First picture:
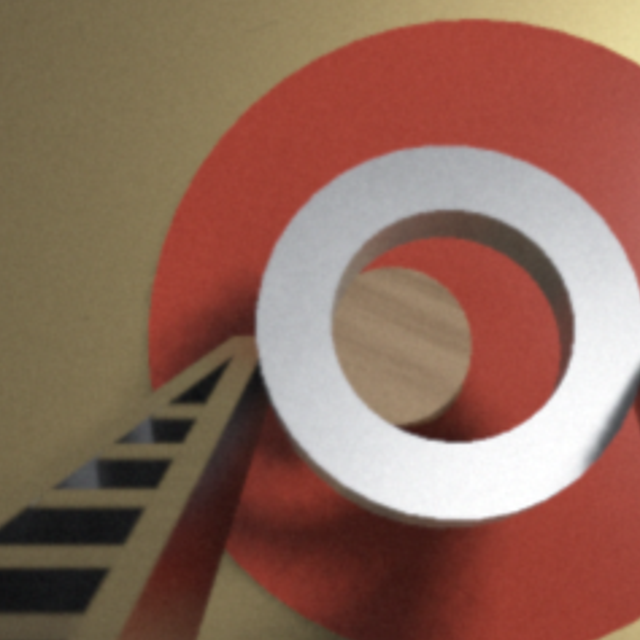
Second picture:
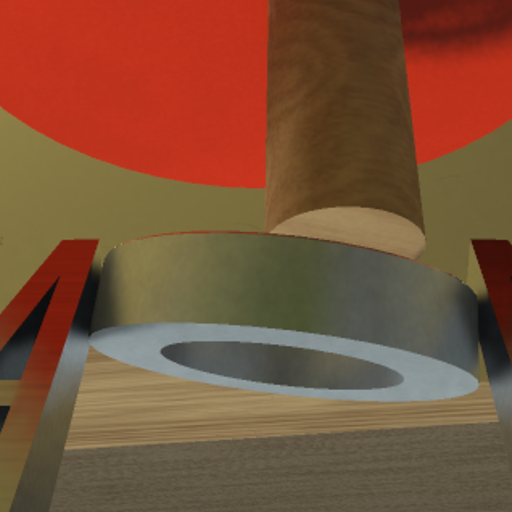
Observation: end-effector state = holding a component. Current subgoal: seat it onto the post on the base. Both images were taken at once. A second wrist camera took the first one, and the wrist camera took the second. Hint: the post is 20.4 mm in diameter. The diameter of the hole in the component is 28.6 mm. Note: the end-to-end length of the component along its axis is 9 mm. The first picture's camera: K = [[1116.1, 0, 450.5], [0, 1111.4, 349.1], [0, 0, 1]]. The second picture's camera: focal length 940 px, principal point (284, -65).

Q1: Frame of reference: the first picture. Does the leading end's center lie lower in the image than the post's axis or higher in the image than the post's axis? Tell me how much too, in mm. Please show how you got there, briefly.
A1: Leading end at (446, 345), post at (392, 345)
Gap along the axis ≈ 5.2 mm
Pushed straight on, it lands at (446, 348)
Its miss has a component of 2.6 px toward the bottom of the picture
Scale that way ≈ 7.72 px/mm
Offset = 2.6 / 7.72 = 0.3 mm
Answer: 0.3 mm lower
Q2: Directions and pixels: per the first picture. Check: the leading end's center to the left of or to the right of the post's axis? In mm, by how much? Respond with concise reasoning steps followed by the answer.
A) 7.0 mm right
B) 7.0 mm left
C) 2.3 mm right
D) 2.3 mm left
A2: Leading end at (446, 345), post at (392, 345)
Gap along the axis ≈ 5.2 mm
Pushed straight on, it lands at (446, 348)
Its miss has a component of 54.8 px to the right
Scale that way ≈ 7.78 px/mm
Offset = 54.8 / 7.78 = 7.0 mm
Answer: A
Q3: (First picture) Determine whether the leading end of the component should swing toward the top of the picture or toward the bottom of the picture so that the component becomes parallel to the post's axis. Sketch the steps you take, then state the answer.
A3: Leading end at (446, 345)
10 mm back along its center line: (455, 320)
If it were straight, that would be at (446, 338)
The difference has a component of 17.5 px toward the top of the picture
At about 8.62 px/mm, that's 17.5 / 8.62 = 2.0 mm
Its back end leans asin(2.0 / 10) = 12° that way, so its leading end points toward the bottom of the picture
Answer: up
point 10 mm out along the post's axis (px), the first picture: (387, 339)
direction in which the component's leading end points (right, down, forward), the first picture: [-0.10, 0.27, 0.96]
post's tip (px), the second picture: (344, 247)
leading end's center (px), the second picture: (289, 286)
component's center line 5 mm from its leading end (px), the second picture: (285, 329)
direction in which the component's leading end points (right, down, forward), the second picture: [0.10, -0.83, 0.54]
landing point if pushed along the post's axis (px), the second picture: (289, 245)
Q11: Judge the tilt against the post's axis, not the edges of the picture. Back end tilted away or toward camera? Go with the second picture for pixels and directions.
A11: away
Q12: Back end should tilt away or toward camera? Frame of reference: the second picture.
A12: toward
